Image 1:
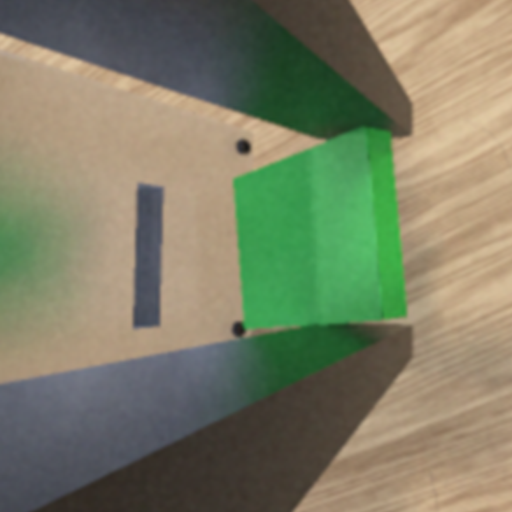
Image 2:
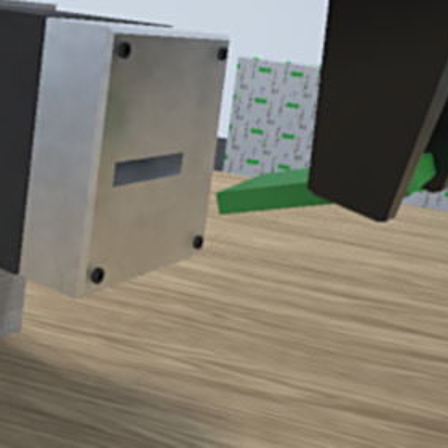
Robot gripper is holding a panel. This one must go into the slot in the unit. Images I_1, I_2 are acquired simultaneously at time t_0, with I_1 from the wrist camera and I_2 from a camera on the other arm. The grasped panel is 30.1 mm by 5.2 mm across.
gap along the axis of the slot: 28.0 mm
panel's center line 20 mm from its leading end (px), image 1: x=306, y=240
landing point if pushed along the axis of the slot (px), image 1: x=146, y=254
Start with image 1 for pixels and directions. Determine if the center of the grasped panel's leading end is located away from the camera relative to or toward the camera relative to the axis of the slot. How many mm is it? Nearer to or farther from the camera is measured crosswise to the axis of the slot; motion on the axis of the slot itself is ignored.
0.4 mm toward
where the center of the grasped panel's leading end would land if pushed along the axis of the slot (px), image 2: x=151, y=167
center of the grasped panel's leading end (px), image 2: x=242, y=192
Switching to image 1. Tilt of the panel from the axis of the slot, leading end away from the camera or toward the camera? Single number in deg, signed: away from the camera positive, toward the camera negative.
19.1
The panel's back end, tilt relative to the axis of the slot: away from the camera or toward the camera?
toward
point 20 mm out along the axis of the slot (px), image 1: x=220, y=255
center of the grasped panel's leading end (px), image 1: x=250, y=253
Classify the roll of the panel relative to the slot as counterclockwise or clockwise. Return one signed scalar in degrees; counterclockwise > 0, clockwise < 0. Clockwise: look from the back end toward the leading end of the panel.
2.1
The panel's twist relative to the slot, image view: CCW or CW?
CCW
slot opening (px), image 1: x=148, y=255
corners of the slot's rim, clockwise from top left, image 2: x=115, y=162, x=183, y=152, x=180, y=174, x=112, y=187
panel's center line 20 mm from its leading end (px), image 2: x=321, y=184
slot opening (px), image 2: x=150, y=168
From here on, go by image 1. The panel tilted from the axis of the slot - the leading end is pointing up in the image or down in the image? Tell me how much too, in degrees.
6.3° down
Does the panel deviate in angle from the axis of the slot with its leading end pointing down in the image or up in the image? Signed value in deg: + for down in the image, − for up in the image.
6.3
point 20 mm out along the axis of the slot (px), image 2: x=213, y=186
